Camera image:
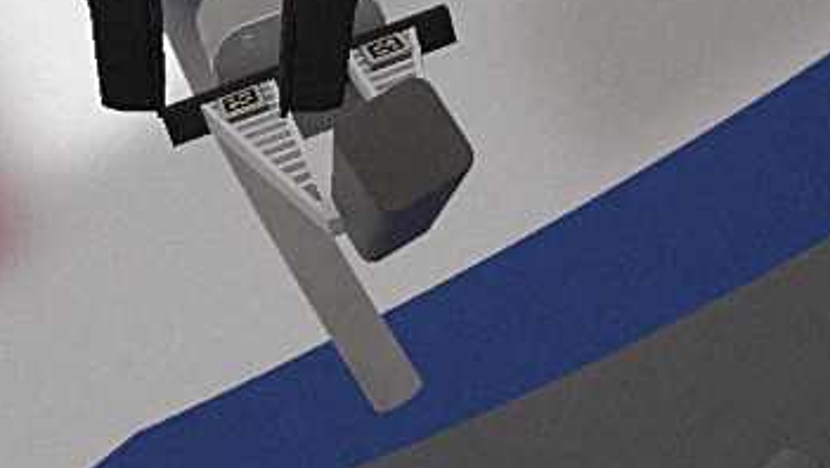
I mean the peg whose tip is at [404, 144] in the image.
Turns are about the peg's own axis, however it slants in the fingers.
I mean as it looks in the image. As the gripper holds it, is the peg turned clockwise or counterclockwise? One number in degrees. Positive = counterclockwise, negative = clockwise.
10
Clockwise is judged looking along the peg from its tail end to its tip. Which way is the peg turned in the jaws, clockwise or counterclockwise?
clockwise
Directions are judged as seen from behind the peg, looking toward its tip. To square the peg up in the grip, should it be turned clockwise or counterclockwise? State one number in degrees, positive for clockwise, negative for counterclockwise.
-10
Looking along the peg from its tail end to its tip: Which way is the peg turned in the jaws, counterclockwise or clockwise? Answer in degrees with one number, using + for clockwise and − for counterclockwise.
10
